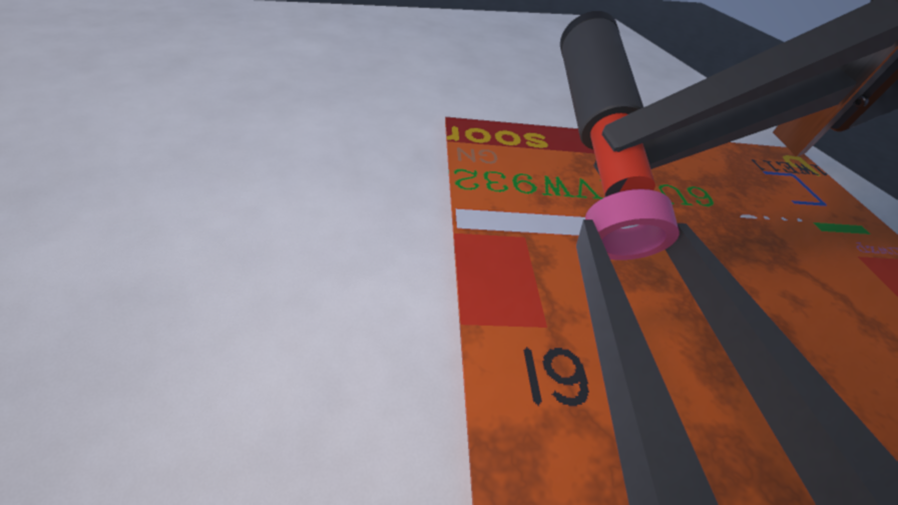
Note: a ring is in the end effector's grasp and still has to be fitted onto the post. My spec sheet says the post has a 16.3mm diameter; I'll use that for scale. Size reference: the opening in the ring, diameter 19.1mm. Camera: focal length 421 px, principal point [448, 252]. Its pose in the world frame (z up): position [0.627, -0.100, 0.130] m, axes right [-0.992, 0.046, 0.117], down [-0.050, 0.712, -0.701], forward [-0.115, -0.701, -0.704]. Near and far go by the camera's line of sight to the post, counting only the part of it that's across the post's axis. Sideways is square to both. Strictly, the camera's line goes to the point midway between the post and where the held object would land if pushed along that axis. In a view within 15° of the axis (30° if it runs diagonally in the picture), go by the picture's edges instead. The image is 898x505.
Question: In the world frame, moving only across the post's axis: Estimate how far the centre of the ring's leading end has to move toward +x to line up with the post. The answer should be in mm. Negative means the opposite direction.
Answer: -5
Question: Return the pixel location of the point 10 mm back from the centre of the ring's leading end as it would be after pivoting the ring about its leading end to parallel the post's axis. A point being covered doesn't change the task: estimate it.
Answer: [633, 239]
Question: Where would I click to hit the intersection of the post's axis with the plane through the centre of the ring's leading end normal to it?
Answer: [637, 219]
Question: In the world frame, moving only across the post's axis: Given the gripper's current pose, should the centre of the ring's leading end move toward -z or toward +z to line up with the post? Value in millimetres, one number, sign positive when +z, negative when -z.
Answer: -3
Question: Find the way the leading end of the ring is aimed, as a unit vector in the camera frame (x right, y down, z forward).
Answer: [0.04, -0.88, 0.47]
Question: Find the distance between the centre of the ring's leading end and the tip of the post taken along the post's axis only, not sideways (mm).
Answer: 11 mm
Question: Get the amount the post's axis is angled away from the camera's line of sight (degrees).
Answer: 56.7°
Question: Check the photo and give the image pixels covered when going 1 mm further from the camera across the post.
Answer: 1.6
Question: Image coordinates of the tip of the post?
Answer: [629, 191]
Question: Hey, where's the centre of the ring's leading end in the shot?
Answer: [627, 213]
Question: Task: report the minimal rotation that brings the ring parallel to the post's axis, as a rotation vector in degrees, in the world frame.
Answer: [1, 1, 3]
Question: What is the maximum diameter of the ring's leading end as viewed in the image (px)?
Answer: 87 px
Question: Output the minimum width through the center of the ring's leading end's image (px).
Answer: 42 px
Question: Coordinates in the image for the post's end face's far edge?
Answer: [632, 203]
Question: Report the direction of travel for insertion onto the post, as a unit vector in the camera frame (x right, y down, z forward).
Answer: [-0.01, -0.88, 0.48]
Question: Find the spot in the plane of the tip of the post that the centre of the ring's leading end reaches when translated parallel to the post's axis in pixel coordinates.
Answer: [619, 184]
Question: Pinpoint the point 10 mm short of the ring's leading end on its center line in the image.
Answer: [632, 240]
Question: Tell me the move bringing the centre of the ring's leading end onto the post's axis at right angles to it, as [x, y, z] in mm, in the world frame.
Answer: [-5.1, -0.8, -2.9]
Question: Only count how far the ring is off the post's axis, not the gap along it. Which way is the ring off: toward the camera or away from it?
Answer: Toward the camera, 5 mm.
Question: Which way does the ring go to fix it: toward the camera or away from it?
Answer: Away from the camera, 5 mm.
